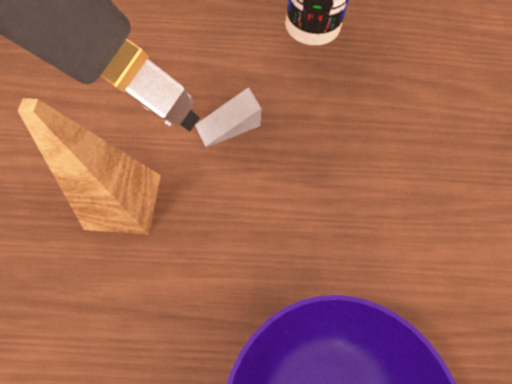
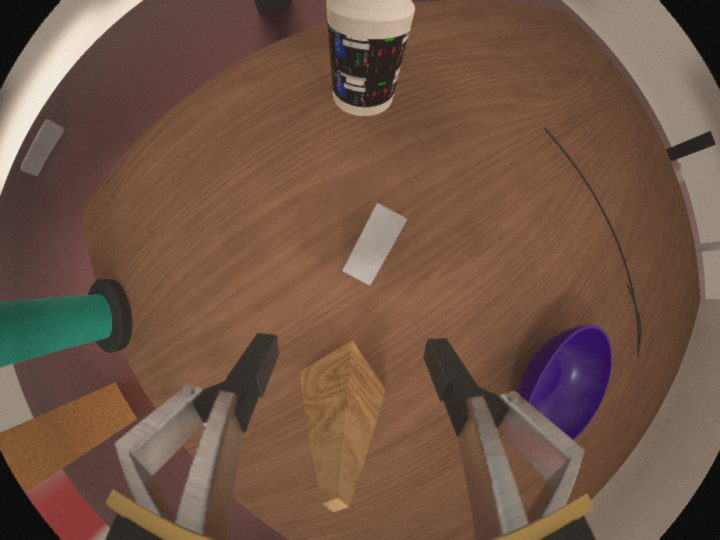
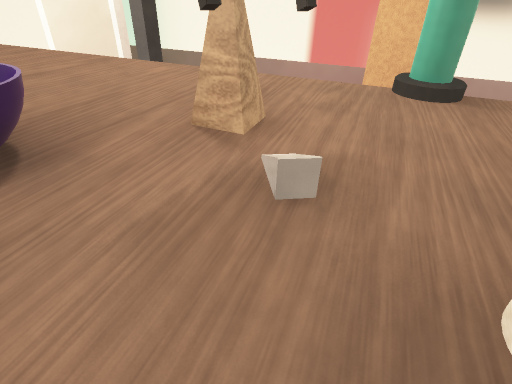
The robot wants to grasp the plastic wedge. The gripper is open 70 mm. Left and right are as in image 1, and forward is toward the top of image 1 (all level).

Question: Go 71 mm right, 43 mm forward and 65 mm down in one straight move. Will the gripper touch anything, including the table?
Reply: No.
